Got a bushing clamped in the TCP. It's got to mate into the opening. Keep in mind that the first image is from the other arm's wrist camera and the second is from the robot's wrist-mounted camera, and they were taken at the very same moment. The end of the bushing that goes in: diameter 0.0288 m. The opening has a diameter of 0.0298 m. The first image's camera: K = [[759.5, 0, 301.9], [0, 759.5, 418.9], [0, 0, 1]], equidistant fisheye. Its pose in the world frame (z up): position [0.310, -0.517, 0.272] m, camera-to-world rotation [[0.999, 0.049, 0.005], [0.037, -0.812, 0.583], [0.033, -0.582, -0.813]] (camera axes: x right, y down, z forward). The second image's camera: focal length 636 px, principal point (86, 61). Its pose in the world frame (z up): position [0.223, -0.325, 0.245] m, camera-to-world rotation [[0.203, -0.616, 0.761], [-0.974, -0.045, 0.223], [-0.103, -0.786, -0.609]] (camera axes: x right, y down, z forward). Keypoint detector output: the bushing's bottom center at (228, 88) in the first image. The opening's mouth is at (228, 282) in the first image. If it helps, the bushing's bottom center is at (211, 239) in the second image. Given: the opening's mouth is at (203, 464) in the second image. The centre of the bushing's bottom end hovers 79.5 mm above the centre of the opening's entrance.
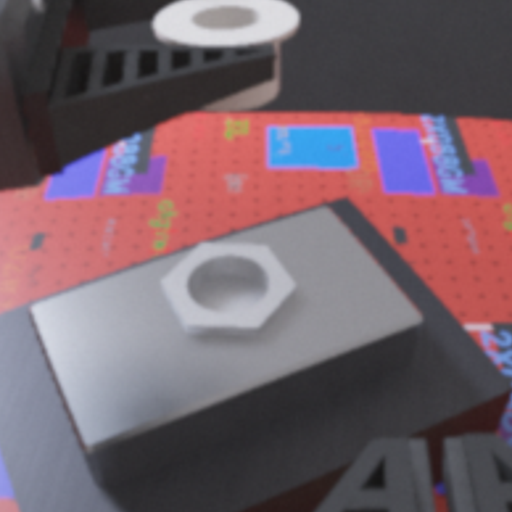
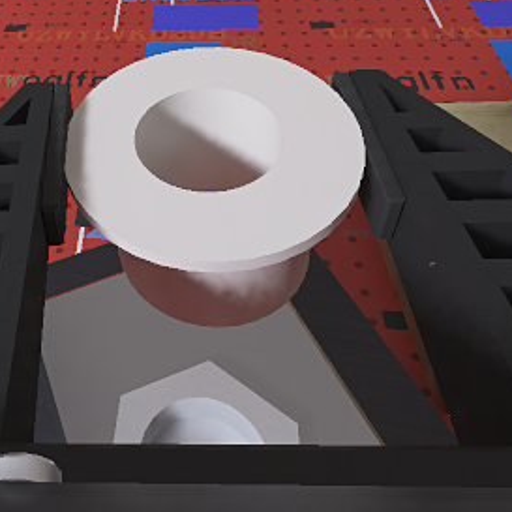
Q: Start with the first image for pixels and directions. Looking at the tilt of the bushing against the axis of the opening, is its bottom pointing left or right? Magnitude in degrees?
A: 0°
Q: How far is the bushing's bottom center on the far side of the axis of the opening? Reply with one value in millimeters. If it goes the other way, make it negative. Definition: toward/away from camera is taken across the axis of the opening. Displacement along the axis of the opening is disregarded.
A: -1
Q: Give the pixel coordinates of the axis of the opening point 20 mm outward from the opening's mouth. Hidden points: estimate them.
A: (225, 240)
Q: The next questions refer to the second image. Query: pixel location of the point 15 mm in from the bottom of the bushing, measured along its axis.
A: (208, 173)
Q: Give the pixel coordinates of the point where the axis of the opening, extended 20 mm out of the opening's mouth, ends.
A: (204, 426)
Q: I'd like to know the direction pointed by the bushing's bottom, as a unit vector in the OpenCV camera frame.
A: [0.15, 0.78, 0.61]
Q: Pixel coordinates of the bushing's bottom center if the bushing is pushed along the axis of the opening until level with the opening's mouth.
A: (205, 451)
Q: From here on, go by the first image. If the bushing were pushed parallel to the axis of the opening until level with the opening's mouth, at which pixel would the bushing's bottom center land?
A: (235, 283)
